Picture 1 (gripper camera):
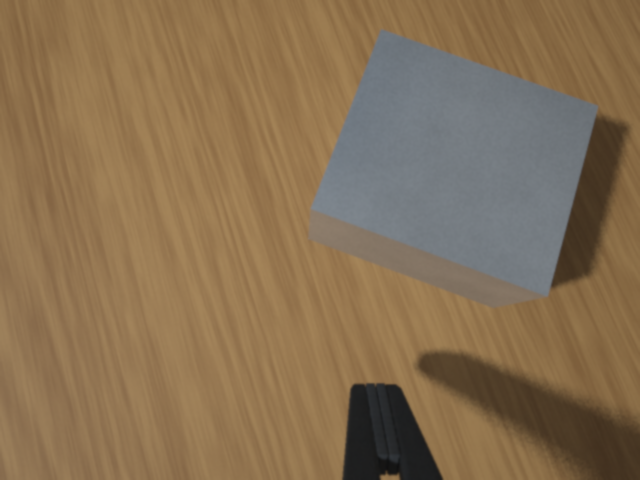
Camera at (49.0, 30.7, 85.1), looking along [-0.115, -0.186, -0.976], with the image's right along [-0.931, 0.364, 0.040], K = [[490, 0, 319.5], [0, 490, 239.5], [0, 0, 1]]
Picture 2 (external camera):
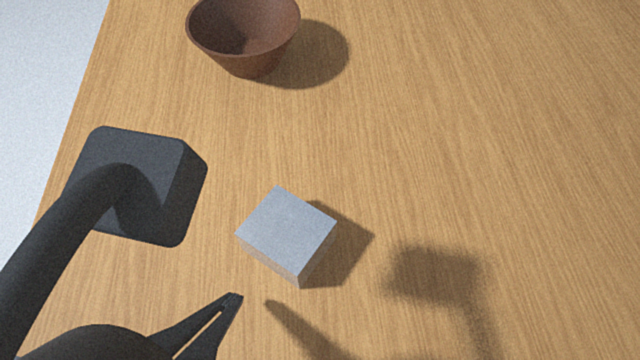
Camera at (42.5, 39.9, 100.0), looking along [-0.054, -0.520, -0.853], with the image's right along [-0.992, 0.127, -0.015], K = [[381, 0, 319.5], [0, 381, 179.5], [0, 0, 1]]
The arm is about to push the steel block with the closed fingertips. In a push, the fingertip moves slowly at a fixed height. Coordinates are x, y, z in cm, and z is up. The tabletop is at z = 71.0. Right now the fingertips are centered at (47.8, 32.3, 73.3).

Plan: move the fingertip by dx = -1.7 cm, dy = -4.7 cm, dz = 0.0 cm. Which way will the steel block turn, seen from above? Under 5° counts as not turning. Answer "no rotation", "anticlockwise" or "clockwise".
clockwise

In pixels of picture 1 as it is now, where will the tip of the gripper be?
(366, 185)

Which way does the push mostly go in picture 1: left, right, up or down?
up
